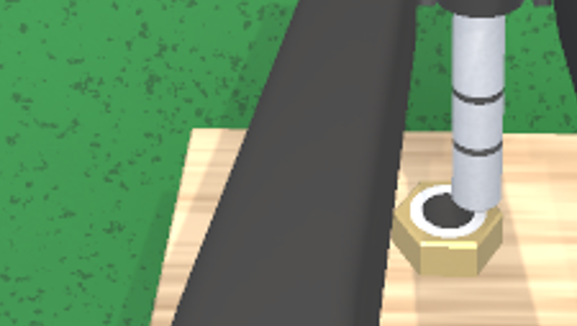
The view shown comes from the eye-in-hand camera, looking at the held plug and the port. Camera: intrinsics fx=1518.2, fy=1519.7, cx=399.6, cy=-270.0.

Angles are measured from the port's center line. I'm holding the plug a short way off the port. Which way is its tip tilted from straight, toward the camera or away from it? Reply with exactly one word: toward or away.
toward
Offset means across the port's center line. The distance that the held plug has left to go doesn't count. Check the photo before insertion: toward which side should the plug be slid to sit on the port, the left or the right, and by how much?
The left, 3.6 mm
